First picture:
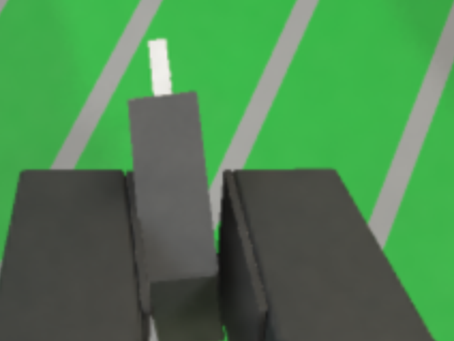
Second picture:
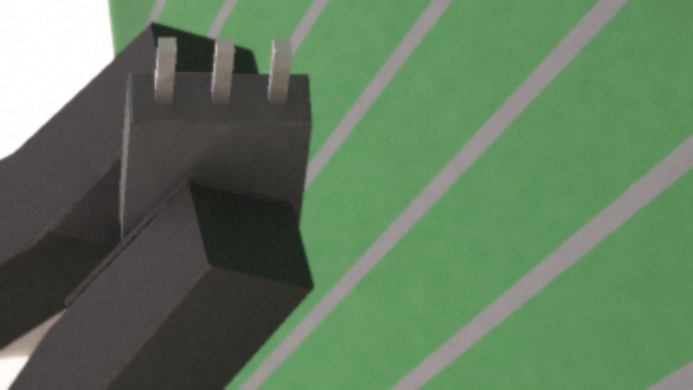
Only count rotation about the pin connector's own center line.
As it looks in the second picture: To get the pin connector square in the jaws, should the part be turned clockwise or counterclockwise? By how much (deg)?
9 degrees counterclockwise
